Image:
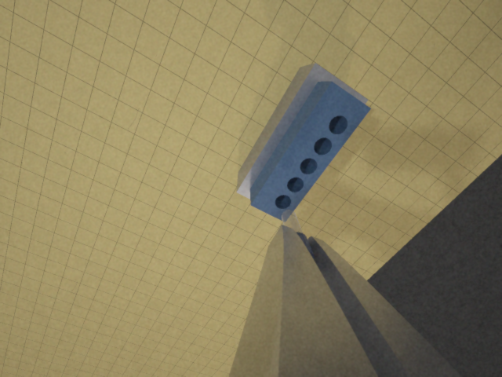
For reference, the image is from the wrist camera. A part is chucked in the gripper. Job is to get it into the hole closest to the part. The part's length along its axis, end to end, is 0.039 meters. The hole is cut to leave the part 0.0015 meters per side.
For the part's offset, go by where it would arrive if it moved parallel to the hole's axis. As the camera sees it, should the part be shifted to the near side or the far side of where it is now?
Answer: the far side
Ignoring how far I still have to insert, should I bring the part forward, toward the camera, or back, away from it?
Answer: I should bring it back.
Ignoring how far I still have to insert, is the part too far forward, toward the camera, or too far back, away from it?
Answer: It's too far forward.
